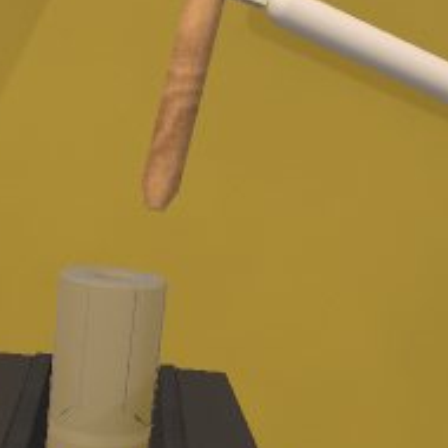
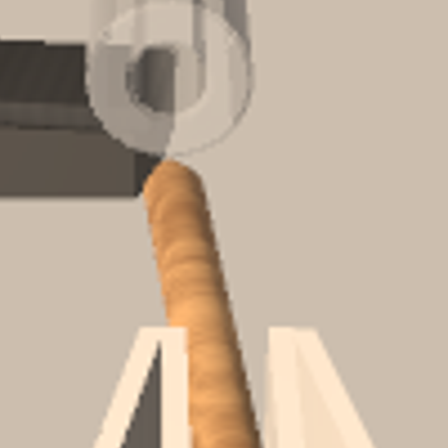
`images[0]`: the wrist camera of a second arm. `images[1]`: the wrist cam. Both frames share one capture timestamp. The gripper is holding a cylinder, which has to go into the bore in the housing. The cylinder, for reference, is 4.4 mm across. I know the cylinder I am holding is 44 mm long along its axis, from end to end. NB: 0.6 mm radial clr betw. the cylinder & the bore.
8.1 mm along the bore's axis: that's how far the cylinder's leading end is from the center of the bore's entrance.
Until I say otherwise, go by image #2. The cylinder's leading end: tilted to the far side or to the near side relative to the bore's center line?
near side
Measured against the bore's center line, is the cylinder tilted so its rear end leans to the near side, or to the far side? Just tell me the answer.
far side
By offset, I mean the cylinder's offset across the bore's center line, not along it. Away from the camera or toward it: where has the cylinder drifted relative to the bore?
Away from it
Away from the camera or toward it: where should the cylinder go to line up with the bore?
Toward it
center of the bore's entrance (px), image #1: [114, 275]
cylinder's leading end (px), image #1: [154, 209]
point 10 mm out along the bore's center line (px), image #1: [122, 189]
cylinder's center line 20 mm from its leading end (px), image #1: [196, 35]
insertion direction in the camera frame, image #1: [-0.11, 0.97, 0.21]
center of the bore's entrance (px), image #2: [169, 81]
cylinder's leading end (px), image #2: [169, 171]
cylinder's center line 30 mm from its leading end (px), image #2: [220, 416]
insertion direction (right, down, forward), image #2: [0.02, -0.37, 0.93]
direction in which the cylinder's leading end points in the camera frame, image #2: [-0.08, -0.49, 0.87]
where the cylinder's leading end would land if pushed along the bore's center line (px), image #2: [169, 129]
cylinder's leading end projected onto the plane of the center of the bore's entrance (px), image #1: [147, 278]
